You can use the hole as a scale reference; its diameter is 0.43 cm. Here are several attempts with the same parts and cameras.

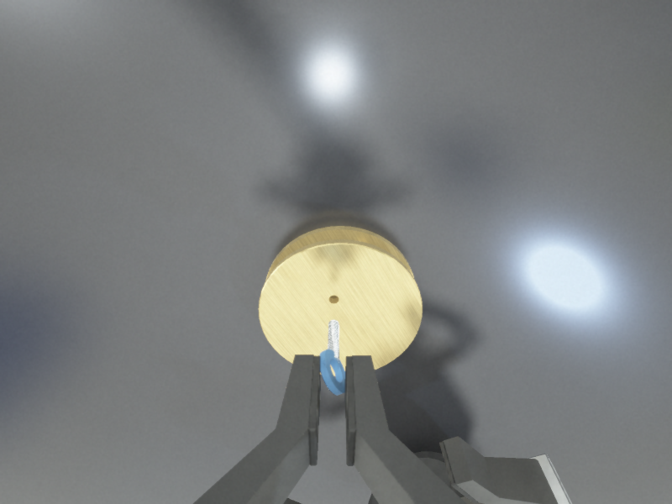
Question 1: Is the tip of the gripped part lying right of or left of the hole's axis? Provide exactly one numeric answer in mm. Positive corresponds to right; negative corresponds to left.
0
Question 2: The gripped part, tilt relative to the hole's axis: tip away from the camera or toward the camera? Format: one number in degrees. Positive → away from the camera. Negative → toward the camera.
0
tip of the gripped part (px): (333, 323)
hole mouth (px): (333, 299)
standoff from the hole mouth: 16 mm

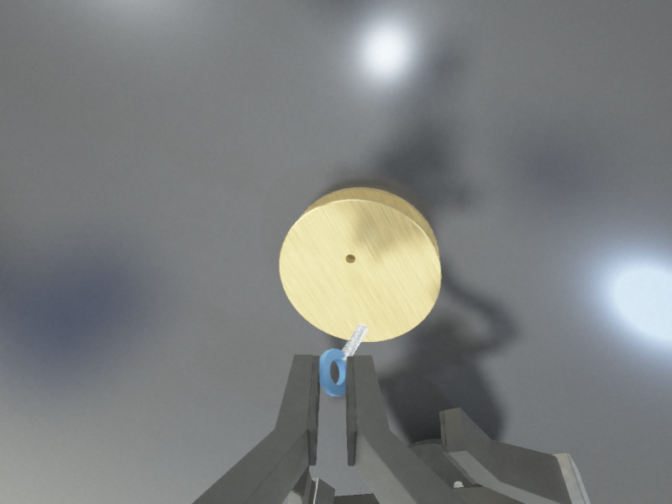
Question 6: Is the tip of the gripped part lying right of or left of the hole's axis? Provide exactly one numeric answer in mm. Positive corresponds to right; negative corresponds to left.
12
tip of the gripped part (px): (362, 328)
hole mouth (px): (350, 258)
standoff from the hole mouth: 26 mm

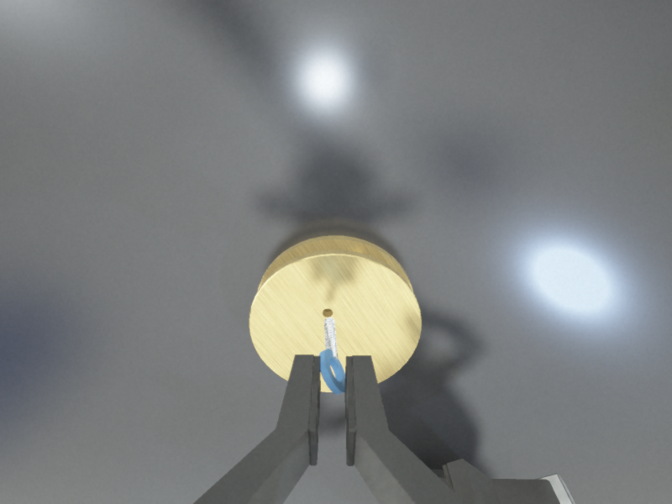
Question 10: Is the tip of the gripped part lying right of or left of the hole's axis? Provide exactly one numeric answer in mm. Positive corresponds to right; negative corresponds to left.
1
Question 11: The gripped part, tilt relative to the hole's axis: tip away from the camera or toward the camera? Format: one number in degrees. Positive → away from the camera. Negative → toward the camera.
-4
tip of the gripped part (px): (329, 321)
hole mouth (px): (327, 313)
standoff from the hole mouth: 7 mm

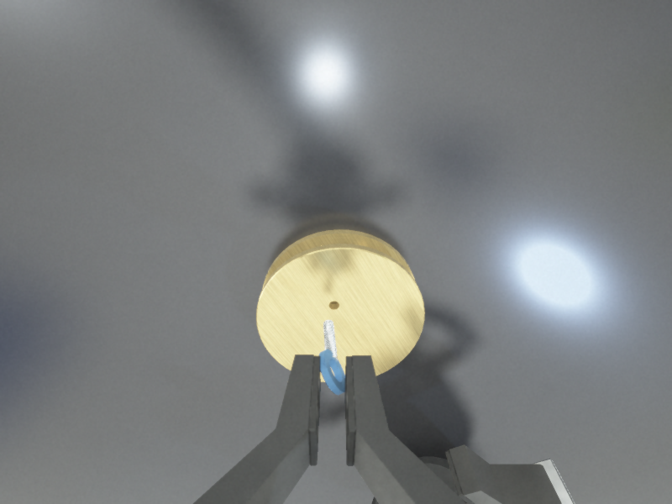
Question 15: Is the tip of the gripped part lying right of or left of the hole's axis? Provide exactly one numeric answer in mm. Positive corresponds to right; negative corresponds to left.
-2
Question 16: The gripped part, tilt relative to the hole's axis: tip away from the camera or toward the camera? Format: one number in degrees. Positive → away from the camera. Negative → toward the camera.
0
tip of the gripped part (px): (328, 323)
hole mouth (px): (334, 305)
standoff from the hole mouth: 11 mm

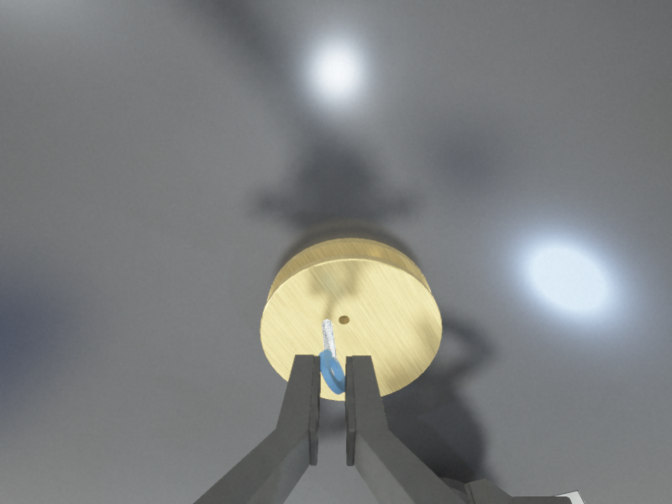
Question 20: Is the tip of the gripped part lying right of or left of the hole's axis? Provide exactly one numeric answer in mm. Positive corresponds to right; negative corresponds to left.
-6
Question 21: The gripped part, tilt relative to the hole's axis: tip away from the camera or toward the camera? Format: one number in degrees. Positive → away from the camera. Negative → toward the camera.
0
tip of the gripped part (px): (326, 323)
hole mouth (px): (343, 320)
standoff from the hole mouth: 0 mm

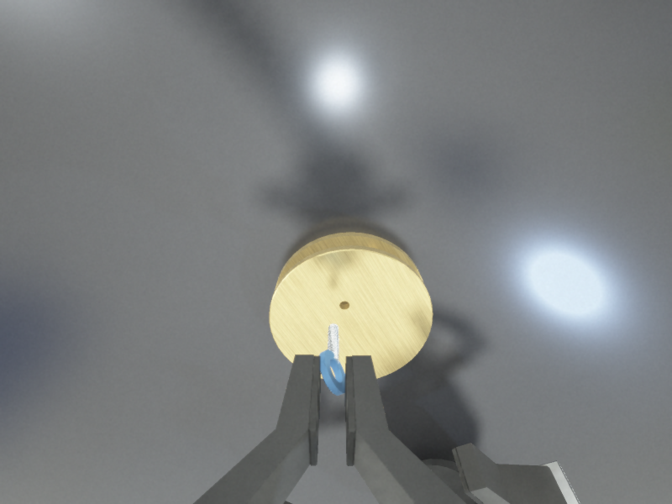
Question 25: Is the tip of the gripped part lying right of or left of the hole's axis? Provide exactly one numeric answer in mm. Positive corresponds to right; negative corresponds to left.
-5
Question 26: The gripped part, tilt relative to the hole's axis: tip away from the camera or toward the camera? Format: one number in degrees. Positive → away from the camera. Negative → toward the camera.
3
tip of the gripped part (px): (333, 327)
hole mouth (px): (344, 305)
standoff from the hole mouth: 15 mm

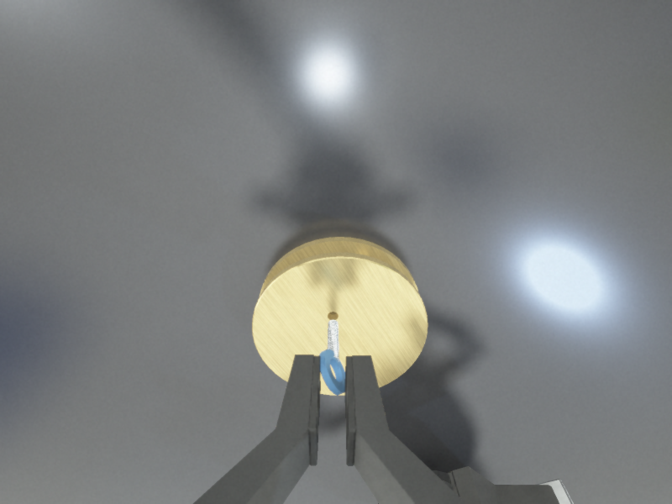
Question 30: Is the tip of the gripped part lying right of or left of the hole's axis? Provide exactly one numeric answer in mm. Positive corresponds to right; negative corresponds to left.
0
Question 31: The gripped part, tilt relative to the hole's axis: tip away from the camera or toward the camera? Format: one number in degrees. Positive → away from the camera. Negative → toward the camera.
0
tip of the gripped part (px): (333, 323)
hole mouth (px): (332, 316)
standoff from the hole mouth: 5 mm
